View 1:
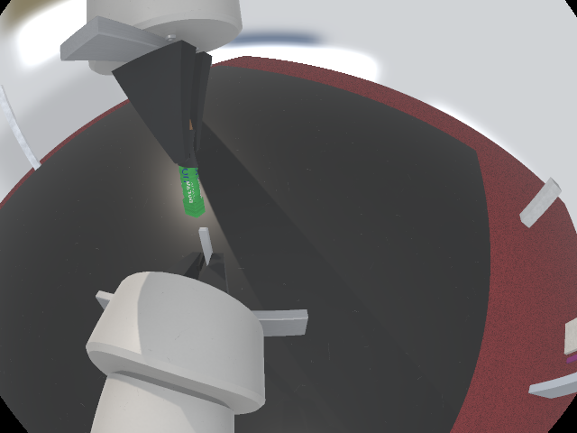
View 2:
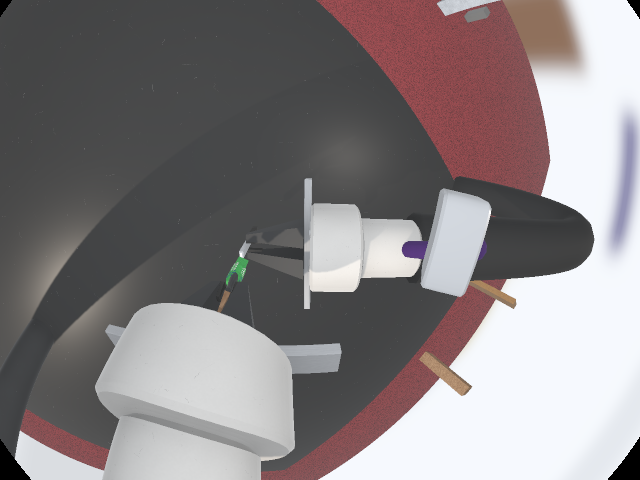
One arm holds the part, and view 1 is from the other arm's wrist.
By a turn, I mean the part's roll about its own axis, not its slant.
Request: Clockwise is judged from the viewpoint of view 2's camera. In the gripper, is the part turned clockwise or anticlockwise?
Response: Clockwise
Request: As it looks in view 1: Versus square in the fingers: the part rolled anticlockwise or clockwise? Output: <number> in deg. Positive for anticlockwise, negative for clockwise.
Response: -25
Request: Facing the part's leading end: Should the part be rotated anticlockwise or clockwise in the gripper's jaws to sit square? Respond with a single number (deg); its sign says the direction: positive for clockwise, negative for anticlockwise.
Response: 25
